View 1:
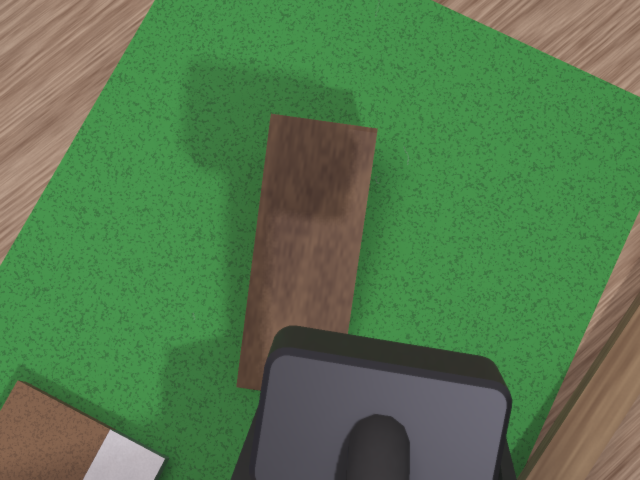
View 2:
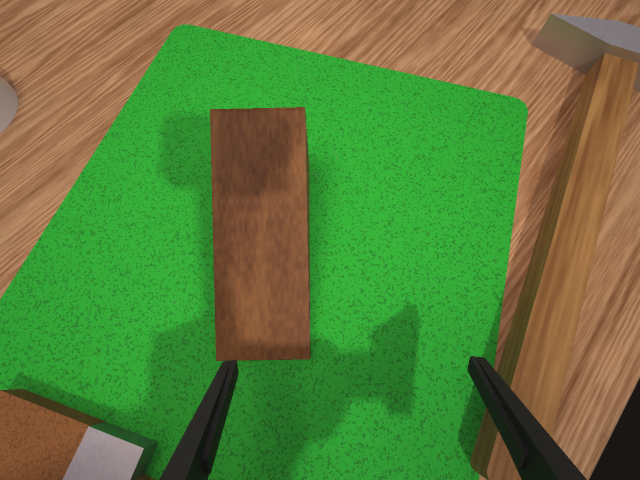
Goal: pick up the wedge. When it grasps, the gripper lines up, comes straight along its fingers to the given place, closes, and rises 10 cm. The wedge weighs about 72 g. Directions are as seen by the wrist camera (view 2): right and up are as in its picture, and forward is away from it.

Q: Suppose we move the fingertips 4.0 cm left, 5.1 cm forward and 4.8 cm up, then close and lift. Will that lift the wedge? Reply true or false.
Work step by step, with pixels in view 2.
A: Open fingertips: (183, 236) and (346, 233)
Their height above the table: 0.9 cm
Way in: clear.
The fingers overlap it by 1.9 cm from their tips.
Width at the pads: 4.3 cm
Once gripped, the pads press on it head-on.
Weight: about 72 g
Center of mass: (264, 211)
The pads can hold that.
Answer: true
